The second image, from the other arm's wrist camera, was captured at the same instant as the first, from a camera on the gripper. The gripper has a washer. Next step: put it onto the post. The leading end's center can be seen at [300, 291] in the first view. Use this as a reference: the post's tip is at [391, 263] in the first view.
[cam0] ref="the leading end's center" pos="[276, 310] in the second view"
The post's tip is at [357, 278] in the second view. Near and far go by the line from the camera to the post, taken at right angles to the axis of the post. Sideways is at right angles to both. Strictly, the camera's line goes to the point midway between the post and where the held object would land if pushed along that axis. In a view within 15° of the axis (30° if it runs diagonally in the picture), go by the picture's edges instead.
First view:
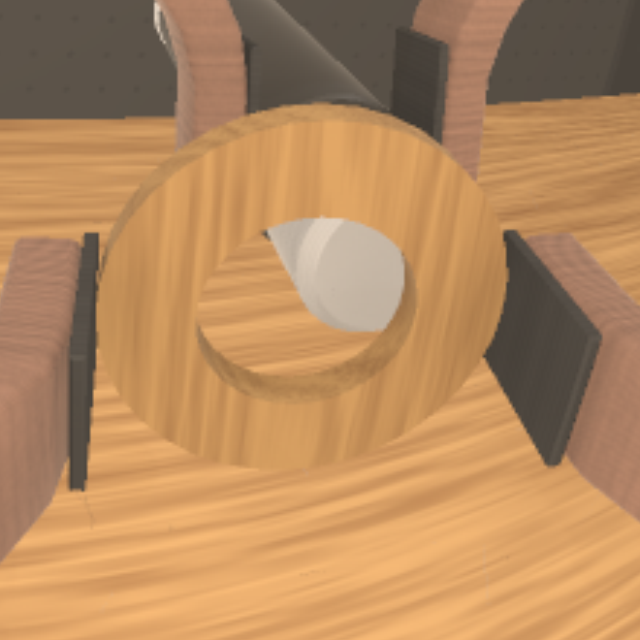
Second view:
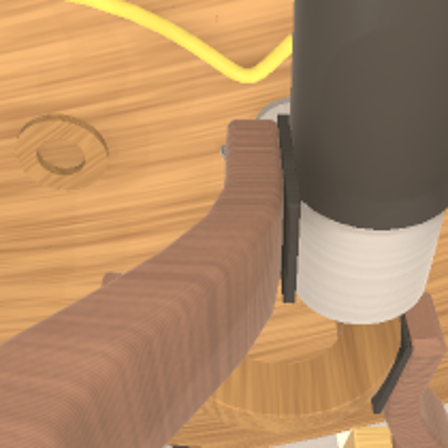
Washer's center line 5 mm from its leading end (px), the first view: [307, 314]
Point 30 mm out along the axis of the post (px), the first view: [496, 412]
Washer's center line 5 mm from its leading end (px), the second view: [272, 326]
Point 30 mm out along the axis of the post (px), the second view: [340, 367]
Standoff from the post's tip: 0.0066 m
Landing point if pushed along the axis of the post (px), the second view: [277, 288]
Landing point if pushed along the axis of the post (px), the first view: [285, 262]
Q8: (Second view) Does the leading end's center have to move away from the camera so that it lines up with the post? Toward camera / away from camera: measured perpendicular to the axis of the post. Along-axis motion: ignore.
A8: Yes
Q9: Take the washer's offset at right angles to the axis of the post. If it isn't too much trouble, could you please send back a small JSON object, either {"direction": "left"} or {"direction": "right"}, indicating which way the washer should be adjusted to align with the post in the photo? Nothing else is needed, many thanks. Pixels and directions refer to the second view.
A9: {"direction": "right"}
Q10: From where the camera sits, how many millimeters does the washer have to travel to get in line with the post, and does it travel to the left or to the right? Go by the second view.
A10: 13.6 mm, to the right
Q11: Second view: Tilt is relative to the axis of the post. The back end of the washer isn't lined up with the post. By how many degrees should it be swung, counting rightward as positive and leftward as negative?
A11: +6.5°
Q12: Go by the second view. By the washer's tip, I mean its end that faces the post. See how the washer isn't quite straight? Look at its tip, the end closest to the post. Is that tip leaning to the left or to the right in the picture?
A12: Right
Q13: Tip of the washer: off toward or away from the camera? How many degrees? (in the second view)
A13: Away, 3.0°
